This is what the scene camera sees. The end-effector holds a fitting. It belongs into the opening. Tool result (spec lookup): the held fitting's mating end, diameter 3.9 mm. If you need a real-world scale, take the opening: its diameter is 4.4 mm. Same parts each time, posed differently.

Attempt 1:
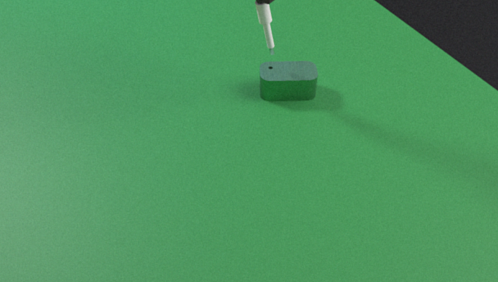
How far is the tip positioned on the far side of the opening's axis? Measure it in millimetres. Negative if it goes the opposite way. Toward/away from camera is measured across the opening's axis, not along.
0.1
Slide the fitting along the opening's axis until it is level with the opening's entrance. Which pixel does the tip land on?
(271, 67)
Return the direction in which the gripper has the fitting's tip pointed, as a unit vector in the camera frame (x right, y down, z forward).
[0.18, 0.67, 0.72]

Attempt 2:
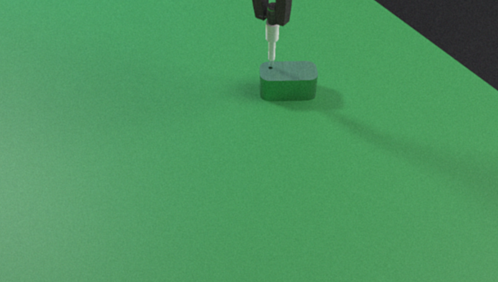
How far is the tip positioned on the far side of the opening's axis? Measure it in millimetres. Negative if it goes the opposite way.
0.8
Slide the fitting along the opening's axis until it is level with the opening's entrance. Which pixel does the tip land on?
(271, 67)
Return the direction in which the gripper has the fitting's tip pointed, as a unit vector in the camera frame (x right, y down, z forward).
[0.00, 0.51, 0.86]

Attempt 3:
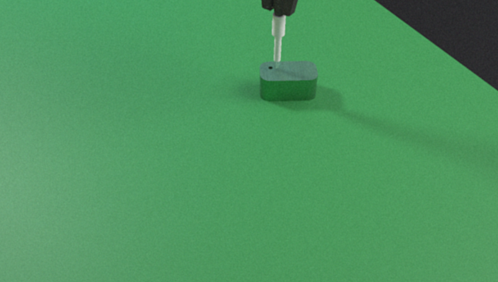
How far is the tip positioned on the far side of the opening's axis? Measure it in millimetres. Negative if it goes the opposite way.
-1.6
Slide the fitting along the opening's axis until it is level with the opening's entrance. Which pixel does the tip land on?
(276, 69)
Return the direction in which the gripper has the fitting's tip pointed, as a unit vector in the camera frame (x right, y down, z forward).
[-0.02, 0.72, 0.70]

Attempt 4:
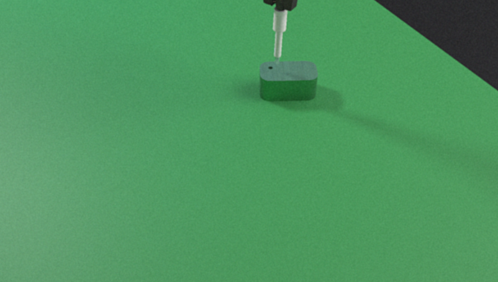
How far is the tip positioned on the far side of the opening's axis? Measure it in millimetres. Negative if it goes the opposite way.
-4.0
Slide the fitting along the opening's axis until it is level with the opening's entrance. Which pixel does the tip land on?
(276, 70)
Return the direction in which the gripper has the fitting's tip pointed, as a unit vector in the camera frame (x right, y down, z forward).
[-0.04, 0.72, 0.69]

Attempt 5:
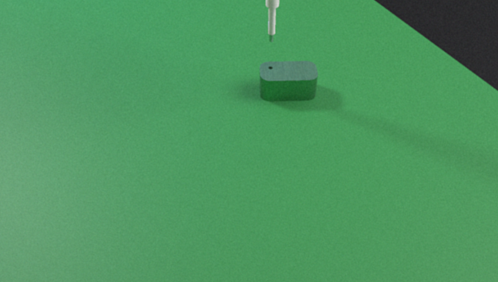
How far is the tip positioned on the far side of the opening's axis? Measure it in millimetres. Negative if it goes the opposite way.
0.0
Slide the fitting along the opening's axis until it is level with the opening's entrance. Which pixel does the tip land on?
(270, 67)
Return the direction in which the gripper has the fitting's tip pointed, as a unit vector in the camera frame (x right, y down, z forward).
[-0.01, 0.72, 0.70]

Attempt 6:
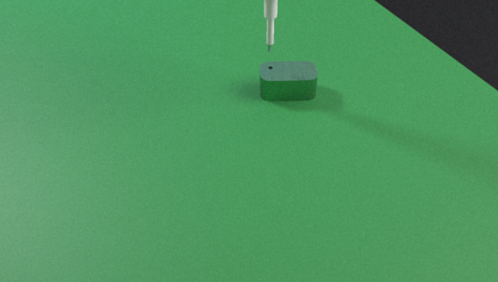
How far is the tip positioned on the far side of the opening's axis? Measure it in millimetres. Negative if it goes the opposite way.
-1.8
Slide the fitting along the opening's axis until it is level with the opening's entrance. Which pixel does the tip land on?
(269, 68)
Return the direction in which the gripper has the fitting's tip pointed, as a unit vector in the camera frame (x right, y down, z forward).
[0.00, 0.72, 0.69]
